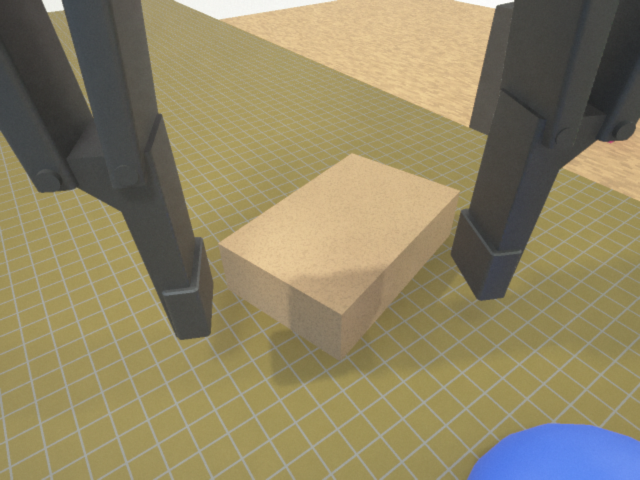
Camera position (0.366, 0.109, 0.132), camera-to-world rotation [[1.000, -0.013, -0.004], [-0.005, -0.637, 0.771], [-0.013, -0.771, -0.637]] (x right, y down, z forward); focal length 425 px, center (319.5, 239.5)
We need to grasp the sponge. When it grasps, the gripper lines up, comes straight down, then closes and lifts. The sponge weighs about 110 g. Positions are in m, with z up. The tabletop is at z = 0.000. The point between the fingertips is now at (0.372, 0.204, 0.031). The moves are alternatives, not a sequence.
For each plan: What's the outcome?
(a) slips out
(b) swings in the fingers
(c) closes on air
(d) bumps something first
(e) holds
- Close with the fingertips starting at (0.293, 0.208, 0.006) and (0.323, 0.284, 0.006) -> c
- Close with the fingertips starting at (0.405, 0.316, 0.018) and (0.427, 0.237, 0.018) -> a
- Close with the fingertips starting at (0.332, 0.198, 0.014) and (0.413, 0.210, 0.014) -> a
